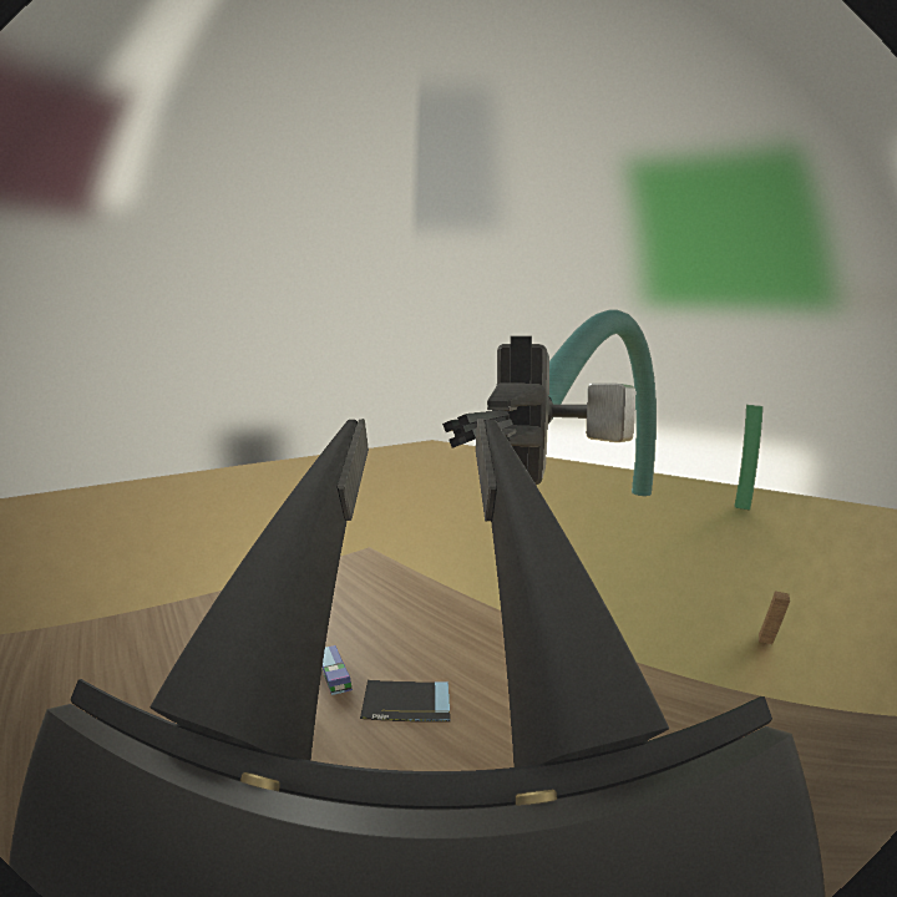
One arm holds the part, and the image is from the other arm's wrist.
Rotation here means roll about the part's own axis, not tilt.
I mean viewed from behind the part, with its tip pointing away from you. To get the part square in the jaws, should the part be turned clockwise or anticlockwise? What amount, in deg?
anticlockwise, 24°
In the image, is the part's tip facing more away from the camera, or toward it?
toward
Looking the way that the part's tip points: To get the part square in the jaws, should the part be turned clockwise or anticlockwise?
anticlockwise
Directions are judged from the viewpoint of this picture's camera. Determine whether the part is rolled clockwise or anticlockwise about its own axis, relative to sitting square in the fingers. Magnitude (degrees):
anticlockwise, 24°
